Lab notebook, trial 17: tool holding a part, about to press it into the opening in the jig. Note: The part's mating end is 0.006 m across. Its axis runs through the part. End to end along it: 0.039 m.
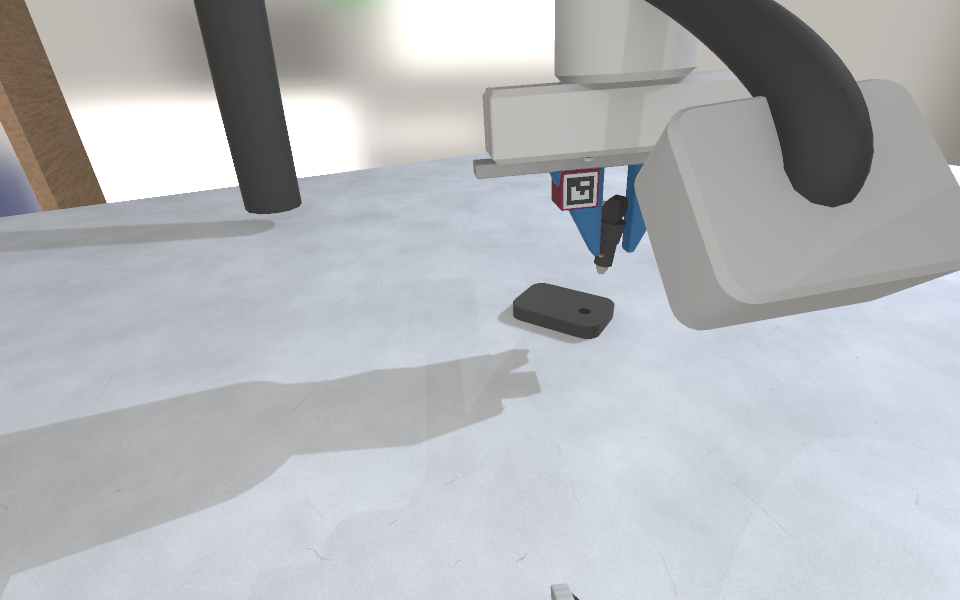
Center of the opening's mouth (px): [584, 311]
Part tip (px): [600, 272]
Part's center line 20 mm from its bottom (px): [609, 235]
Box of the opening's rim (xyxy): [578, 308, 590, 314]
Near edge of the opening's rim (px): [584, 313]
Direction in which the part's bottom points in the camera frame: [-0.08, 0.87, 0.48]
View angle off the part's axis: 66 degrees
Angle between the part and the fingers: 8 degrees
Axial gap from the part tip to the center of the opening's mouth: 26.5 mm
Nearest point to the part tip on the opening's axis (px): [588, 266]
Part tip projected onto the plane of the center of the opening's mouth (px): [595, 318]
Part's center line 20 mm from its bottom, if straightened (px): [604, 235]
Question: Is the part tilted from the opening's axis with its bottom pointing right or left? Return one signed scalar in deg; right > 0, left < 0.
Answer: -6
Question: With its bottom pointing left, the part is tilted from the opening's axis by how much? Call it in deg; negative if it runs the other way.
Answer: 6
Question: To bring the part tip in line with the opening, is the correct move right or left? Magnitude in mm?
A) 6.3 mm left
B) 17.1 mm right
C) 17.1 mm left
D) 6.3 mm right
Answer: A
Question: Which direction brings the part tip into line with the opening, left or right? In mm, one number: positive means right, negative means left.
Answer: -6.3
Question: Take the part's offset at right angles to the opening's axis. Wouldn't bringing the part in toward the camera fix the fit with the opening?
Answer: No
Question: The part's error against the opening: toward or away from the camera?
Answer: Toward
